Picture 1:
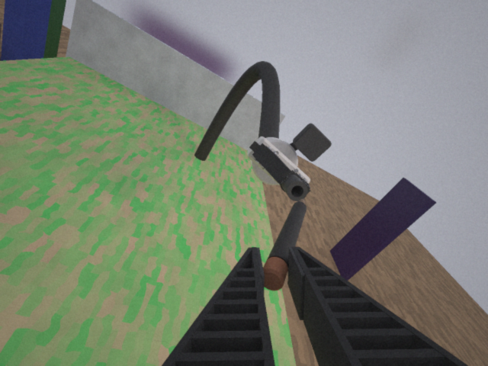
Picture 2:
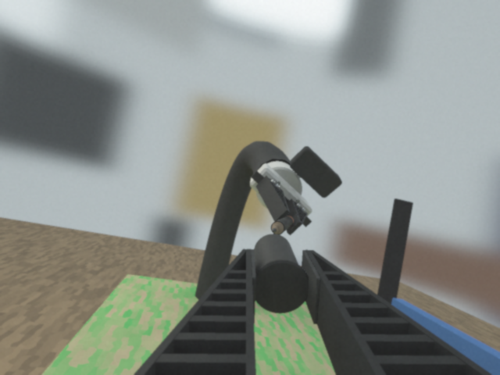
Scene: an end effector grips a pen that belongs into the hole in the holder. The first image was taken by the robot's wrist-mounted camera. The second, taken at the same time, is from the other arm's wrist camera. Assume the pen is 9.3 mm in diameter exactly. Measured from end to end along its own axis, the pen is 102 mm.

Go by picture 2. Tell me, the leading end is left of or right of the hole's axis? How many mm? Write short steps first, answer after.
Leading end at (272, 231), hole at (272, 251)
Gap along the axis ≈ 26.6 mm
Pushed straight in, it lands at (278, 251)
Its miss has a component of 5.8 px right
Scale that way ≈ 2.1 px/mm
Offset = 5.8 / 2.1 = 2.8 mm
Final answer: Right, 2.8 mm
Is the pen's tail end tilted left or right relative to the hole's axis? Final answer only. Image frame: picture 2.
Right
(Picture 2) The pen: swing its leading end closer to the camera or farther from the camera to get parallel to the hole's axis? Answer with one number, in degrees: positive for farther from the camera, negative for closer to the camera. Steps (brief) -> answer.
Leading end at (272, 231)
50 mm back along its center line: (282, 224)
If it were straight, that would be at (266, 208)
The difference has a component of 18.6 px farther from the camera
At about 1.23 px/mm, that's 18.6 / 1.23 = 15.1 mm
Its tail end leans asin(15.1 / 50) = 18° that way, so its leading end points closer to the camera
Final answer: 18
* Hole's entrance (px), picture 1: (297, 191)
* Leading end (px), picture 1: (303, 198)
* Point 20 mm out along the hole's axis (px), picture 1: (303, 198)
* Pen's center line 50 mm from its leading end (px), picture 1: (292, 225)
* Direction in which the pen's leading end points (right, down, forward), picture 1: [0.34, -0.24, 0.91]
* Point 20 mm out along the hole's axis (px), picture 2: (268, 235)
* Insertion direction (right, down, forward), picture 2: [0.01, 0.18, -0.98]
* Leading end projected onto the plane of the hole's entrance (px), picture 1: (295, 189)
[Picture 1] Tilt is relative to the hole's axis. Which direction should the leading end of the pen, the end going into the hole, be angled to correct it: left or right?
left
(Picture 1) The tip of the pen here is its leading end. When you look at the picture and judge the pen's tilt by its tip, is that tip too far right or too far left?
The tip is too far right.
